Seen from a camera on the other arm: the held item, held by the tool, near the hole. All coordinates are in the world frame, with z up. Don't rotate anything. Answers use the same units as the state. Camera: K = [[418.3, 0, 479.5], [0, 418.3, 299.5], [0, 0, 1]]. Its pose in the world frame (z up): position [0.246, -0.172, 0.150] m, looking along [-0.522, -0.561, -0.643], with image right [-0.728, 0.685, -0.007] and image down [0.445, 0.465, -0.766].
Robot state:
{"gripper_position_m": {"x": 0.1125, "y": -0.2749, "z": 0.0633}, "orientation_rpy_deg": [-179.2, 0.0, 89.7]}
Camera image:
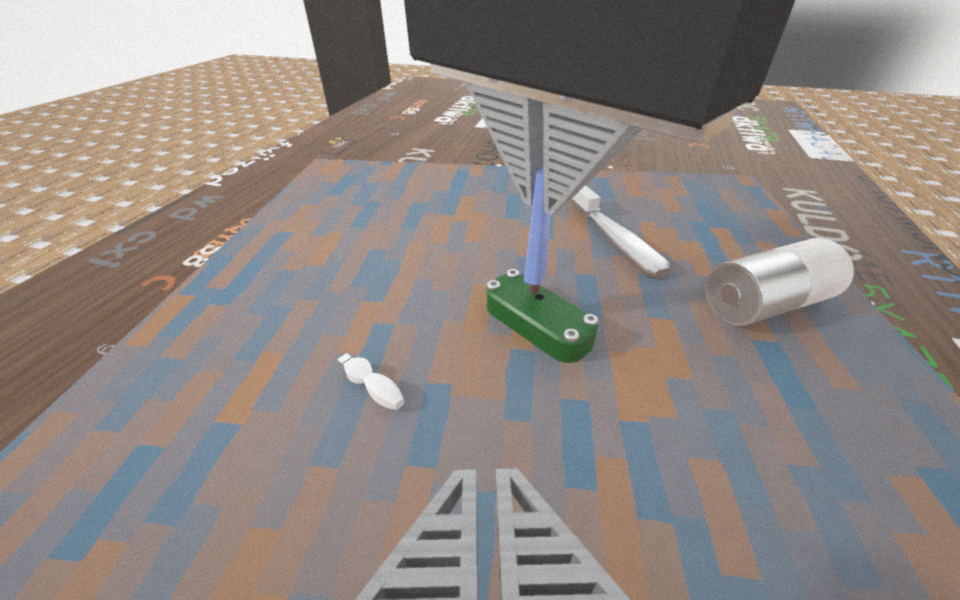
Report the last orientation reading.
[-179.2, 0.0, 89.7]

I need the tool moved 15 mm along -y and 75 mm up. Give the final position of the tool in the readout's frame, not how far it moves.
{"x": 0.1125, "y": -0.2899, "z": 0.1383}

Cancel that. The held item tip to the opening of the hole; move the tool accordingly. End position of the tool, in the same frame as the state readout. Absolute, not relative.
{"x": 0.1125, "y": -0.2713, "z": 0.0615}
